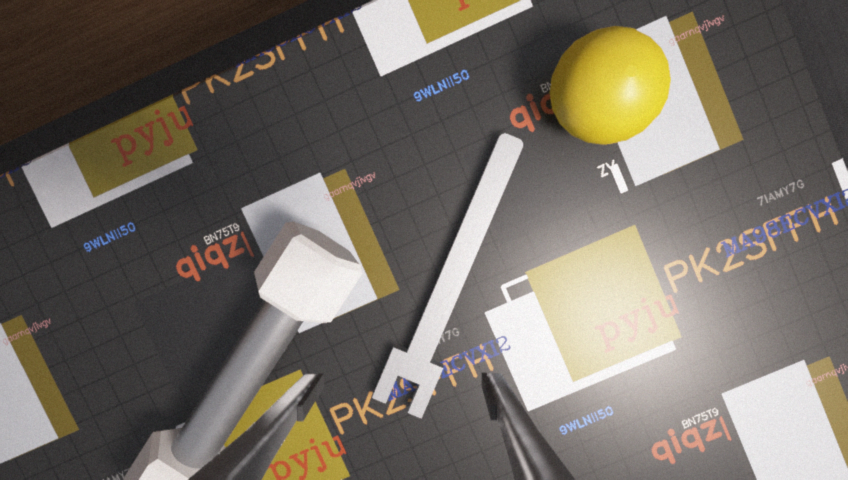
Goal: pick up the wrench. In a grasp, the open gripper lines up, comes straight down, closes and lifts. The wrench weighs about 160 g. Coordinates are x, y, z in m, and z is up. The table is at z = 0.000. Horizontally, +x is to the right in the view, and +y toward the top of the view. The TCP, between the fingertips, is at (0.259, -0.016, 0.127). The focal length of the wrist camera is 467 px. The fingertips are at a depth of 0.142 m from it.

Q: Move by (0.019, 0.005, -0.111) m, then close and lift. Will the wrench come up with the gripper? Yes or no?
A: No

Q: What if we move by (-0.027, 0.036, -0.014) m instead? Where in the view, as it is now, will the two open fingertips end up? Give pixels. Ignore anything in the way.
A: (252, 259) and (396, 257)

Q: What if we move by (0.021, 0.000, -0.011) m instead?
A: (395, 368) and (541, 367)

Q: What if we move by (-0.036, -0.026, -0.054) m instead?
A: (269, 392) and (381, 391)

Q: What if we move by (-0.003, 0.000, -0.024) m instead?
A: (331, 355) and (465, 354)
